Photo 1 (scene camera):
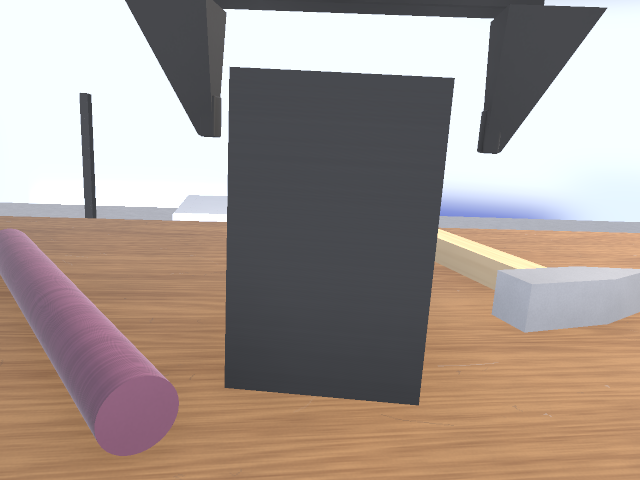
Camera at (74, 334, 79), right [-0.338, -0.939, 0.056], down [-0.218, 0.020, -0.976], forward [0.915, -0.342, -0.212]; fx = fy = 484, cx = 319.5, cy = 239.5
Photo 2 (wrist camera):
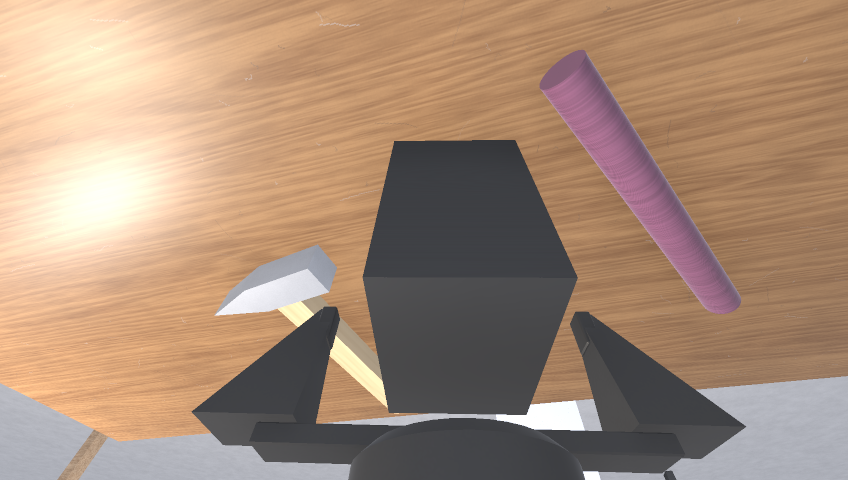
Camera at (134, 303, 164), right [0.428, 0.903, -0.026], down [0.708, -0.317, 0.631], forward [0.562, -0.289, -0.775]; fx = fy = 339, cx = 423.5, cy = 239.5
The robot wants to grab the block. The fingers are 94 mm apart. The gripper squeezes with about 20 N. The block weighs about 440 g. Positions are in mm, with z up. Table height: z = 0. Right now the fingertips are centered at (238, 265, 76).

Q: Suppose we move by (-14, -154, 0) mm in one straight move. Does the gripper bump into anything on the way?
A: Yes.

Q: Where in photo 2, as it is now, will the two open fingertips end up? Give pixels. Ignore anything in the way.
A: (74, 372) and (255, 377)

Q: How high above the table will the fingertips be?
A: 76 mm
